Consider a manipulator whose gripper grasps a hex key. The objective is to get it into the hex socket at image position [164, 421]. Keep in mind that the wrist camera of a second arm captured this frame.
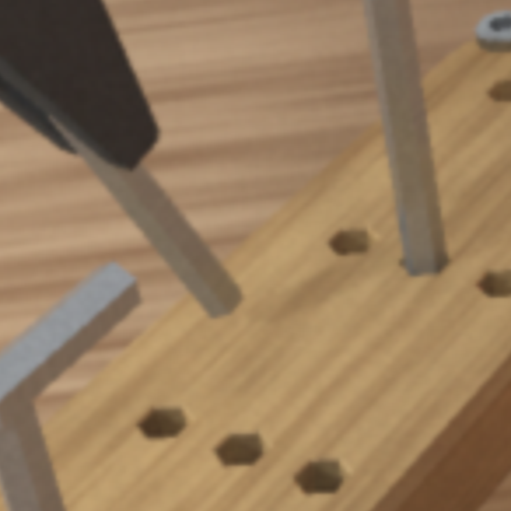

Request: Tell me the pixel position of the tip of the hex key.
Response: x=226, y=304

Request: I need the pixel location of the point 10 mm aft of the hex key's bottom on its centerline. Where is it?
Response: x=173, y=236

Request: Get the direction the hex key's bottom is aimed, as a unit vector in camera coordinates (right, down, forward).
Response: [0.43, 0.65, 0.62]

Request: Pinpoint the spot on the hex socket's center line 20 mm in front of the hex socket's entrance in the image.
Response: x=121, y=251

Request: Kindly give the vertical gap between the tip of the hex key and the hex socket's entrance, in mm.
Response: 2.7

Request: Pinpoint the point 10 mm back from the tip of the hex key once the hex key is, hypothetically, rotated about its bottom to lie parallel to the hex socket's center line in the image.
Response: x=208, y=221

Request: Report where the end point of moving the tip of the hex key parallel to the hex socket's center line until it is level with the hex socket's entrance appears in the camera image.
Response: x=231, y=325

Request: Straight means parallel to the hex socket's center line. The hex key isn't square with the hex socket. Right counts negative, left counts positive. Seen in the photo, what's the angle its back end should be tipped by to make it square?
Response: -21°

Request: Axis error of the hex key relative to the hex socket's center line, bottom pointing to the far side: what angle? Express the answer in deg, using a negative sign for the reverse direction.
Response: 1

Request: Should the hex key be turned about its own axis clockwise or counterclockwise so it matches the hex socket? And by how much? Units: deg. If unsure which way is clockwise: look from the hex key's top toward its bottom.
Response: Hard to tell from this view: somewhere between 3 deg clockwise and 25 deg counterclockwise. I'd look again from closer, or from another side.

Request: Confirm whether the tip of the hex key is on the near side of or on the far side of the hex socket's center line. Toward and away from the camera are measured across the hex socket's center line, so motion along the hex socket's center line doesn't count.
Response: far side

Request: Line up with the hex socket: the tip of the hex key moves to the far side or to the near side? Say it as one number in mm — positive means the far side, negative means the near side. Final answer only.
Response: -12.5
